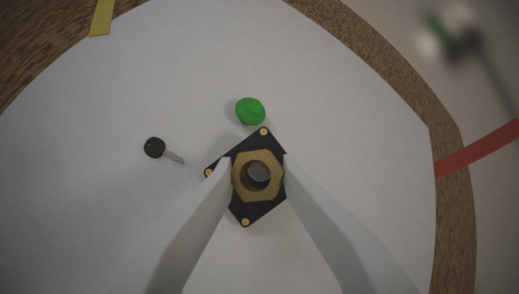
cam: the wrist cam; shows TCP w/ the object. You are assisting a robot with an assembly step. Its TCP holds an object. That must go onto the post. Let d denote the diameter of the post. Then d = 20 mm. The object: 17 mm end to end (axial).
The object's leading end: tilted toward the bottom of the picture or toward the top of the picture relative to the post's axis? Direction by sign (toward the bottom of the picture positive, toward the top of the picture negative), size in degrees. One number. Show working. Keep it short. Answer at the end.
Leading end at (260, 175)
10 mm back along its center line: (257, 175)
If it were straight, that would be at (260, 175)
The difference has a component of 0.3 px toward the bottom of the picture
At about 1.5 px/mm, that's 0.3 / 1.5 = 0.2 mm
Its back end leans asin(0.2 / 10) = 1° that way, so its leading end points toward the top of the picture
=> -1

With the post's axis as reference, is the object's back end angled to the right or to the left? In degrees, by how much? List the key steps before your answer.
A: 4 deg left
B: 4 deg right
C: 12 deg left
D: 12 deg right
Leading end at (260, 175)
10 mm back along its center line: (257, 175)
If it were straight, that would be at (260, 175)
The difference has a component of 3.1 px to the left
At about 1.51 px/mm, that's 3.1 / 1.51 = 2.1 mm
Its back end leans asin(2.1 / 10) = 12° that way, so its leading end points to the right
=> C

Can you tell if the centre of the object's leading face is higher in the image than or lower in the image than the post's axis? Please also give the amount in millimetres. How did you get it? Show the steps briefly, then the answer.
Leading end at (260, 175), post at (260, 168)
Gap along the axis ≈ 6.3 mm
Pushed straight on, it lands at (260, 175)
Its miss has a component of 6.8 px toward the bottom of the picture
Scale that way ≈ 1.35 px/mm
Offset = 6.8 / 1.35 = 5.0 mm
=> lower, 5.0 mm

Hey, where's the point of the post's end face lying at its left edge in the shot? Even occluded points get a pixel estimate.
(248, 168)
